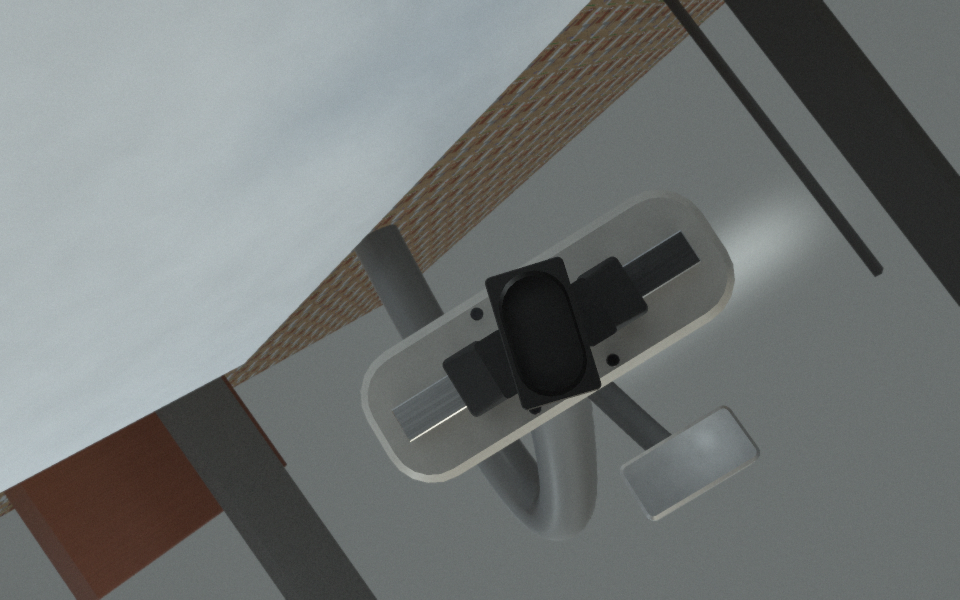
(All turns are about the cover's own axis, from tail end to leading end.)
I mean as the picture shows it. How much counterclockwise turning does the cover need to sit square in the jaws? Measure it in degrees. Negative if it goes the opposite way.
15.1
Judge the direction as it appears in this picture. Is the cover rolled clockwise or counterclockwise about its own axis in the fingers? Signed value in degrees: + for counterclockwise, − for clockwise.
-15.1
